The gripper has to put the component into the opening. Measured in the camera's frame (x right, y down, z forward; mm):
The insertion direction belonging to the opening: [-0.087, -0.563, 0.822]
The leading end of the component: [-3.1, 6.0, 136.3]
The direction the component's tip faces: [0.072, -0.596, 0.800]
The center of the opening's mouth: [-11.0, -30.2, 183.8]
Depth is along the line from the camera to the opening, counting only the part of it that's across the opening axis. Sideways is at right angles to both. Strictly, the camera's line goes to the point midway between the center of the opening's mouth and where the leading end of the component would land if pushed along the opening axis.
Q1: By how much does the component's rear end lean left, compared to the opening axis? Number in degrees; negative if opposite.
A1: 9
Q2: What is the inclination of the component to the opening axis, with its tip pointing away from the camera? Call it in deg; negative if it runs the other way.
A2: -2
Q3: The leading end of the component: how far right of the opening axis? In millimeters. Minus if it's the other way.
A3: 2.4
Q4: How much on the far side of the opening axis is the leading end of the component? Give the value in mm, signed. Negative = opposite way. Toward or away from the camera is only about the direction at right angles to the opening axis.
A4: 3.1
